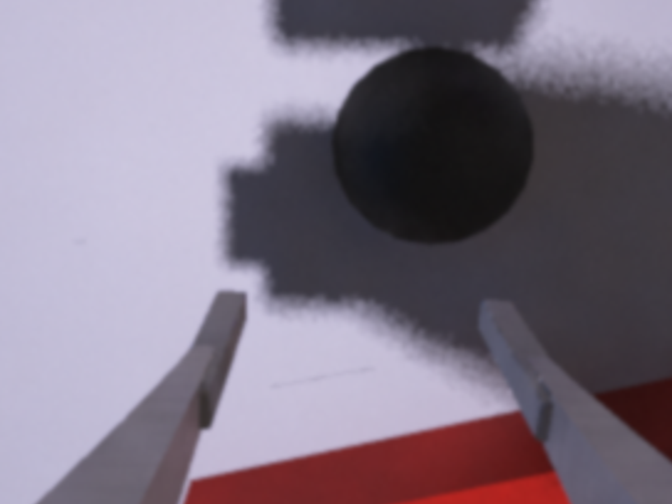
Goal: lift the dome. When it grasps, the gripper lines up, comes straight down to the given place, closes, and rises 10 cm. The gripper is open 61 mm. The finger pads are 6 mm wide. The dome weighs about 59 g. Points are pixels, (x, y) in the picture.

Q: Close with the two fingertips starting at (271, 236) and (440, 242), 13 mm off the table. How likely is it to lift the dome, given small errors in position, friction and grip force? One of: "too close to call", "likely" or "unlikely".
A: unlikely
